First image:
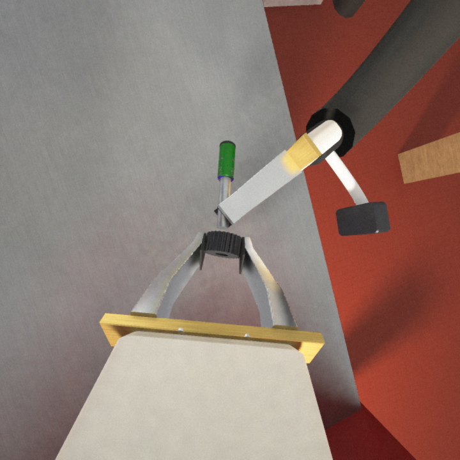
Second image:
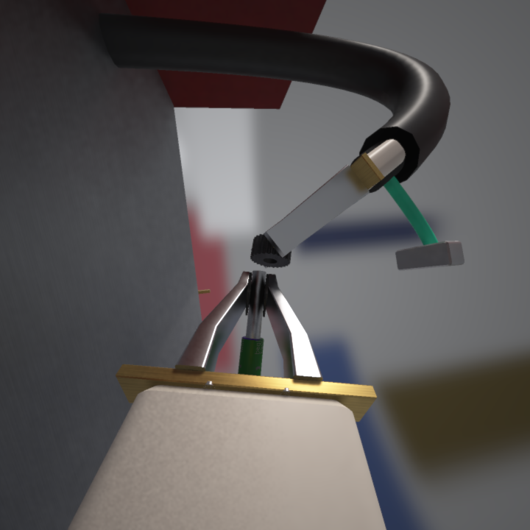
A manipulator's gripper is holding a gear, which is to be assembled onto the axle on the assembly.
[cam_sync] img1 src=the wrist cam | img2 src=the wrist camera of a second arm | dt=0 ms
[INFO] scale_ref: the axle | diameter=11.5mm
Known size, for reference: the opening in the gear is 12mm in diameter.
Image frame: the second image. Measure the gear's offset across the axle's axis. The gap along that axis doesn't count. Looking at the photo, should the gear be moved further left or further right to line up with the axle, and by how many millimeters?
Further left, 8.0 mm

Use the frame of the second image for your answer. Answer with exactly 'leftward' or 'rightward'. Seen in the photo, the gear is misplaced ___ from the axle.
rightward

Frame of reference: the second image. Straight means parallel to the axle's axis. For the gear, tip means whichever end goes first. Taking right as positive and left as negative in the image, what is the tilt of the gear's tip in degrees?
-3°

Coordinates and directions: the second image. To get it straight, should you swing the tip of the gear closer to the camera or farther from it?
farther

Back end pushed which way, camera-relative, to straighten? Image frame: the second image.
Toward the camera.
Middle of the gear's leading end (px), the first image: (224, 236)
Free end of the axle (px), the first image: (222, 227)
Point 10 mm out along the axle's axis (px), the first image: (221, 237)
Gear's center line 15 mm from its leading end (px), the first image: (222, 252)
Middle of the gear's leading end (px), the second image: (270, 260)
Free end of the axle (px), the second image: (259, 271)
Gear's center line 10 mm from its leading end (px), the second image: (271, 250)
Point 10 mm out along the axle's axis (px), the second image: (260, 260)
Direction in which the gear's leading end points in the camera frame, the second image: [-0.14, 0.93, -0.33]
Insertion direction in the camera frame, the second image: [-0.09, 0.97, -0.21]
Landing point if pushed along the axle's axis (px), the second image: (269, 272)
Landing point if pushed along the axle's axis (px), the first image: (225, 226)
